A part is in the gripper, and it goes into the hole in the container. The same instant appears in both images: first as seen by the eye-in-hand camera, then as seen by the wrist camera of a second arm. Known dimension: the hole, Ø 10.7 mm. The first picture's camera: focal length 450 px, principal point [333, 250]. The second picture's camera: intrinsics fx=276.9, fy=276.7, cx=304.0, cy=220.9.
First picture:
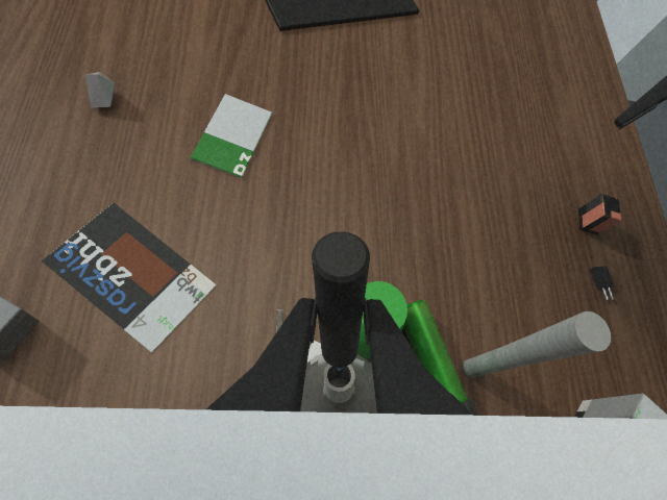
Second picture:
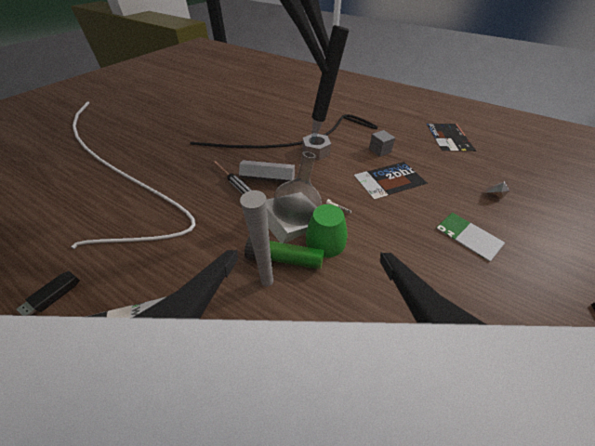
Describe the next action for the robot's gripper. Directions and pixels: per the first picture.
It's lined up and straight, so push it straight in.
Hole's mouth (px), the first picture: [339, 375]
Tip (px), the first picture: [339, 368]
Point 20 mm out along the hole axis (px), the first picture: [339, 363]
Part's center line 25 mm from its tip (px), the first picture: [339, 351]
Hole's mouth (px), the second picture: [309, 154]
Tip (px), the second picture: [311, 144]
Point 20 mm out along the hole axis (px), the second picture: [313, 136]
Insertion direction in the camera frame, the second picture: [-0.22, 0.76, 0.61]
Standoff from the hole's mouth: 11 mm
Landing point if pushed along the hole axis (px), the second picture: [309, 154]
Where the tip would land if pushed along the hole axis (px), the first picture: [339, 375]
